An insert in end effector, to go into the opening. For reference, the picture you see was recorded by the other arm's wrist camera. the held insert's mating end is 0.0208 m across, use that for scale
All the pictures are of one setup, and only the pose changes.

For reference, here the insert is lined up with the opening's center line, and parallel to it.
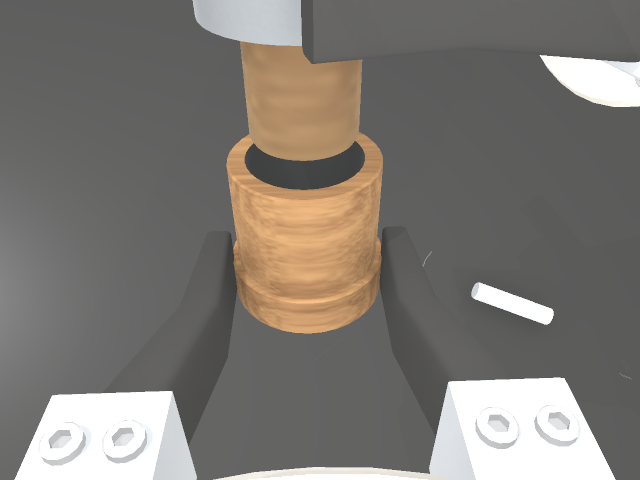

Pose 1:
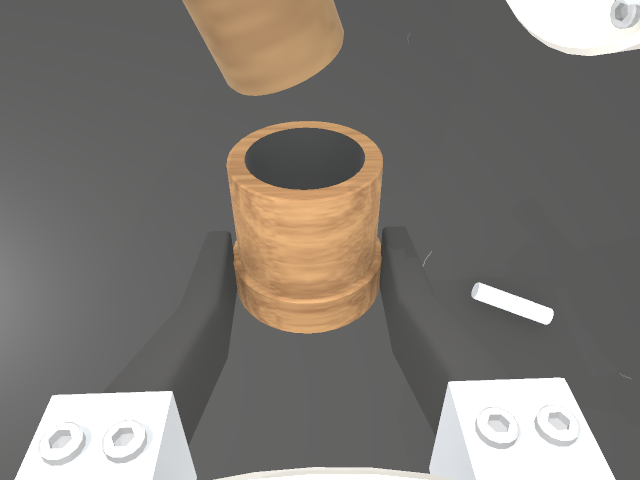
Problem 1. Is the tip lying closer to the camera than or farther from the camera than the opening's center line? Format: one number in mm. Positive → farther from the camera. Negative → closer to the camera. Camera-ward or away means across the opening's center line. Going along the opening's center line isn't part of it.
-4.4
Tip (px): (286, 59)

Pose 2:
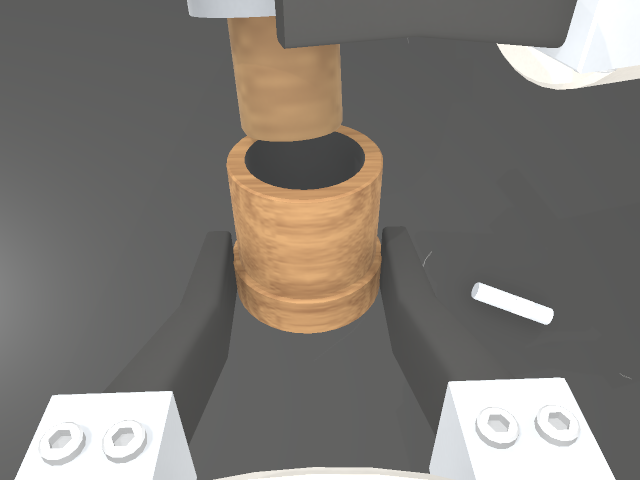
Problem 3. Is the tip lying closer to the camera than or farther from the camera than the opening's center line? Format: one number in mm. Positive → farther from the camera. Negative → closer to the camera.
8.2
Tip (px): (292, 126)

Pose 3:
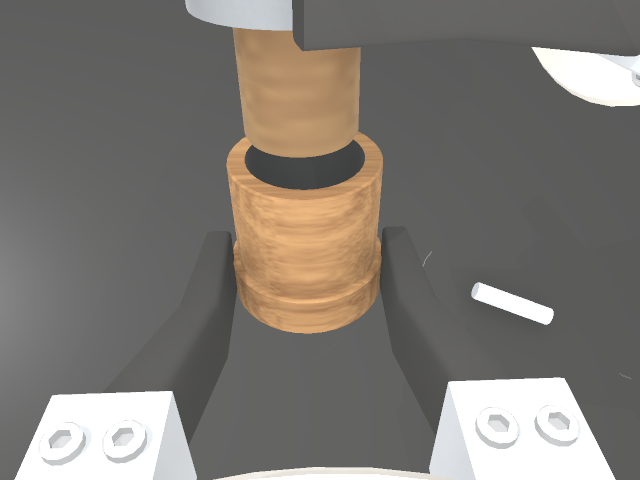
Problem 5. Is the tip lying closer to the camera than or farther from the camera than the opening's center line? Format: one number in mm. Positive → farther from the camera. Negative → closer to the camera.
-3.1
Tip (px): (301, 131)

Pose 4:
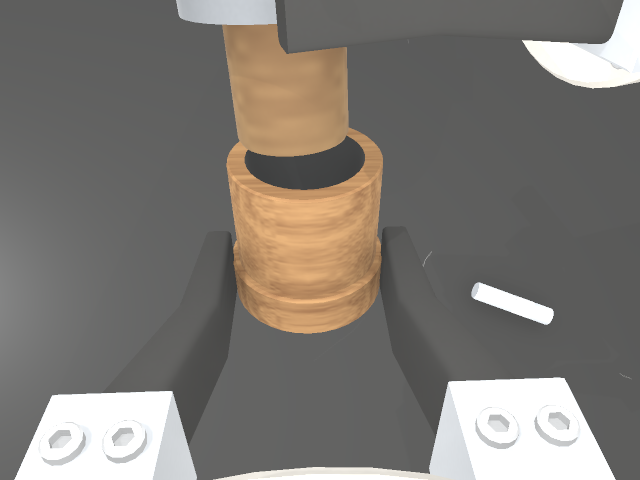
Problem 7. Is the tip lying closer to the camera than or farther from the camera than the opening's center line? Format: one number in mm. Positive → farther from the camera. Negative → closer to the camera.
-1.2
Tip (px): (293, 136)

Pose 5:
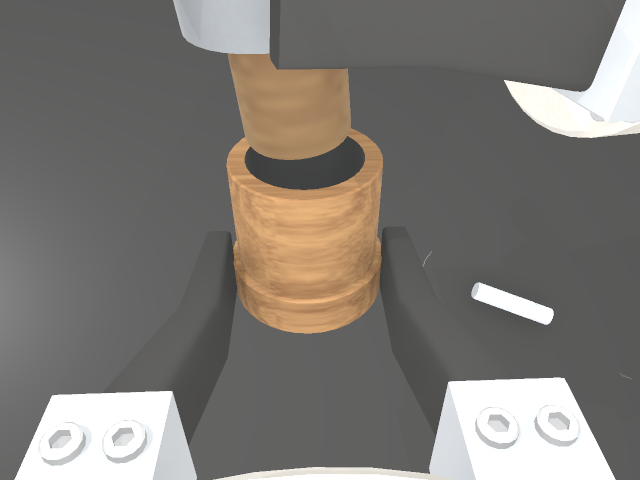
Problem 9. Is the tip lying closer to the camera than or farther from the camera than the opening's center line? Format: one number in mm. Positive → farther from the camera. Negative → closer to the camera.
2.8
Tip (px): (298, 132)

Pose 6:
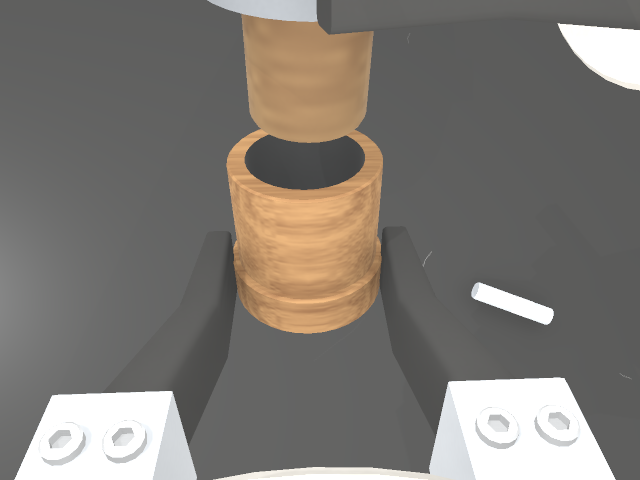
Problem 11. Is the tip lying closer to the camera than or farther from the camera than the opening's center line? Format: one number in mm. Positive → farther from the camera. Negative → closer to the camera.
-3.0
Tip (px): (307, 112)

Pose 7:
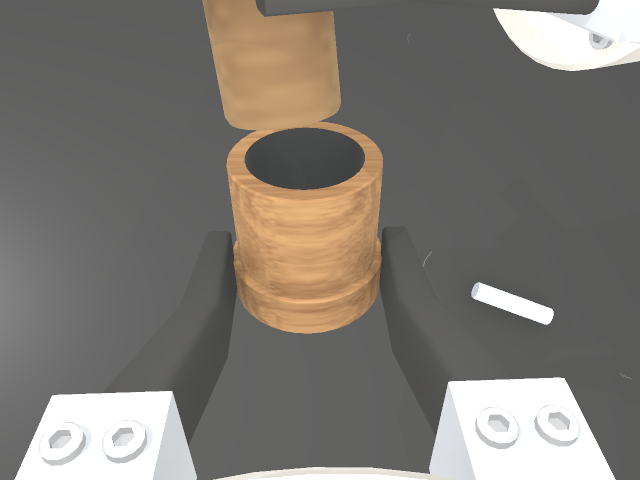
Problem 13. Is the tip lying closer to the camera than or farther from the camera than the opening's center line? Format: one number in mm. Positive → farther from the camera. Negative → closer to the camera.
-3.1
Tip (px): (283, 113)
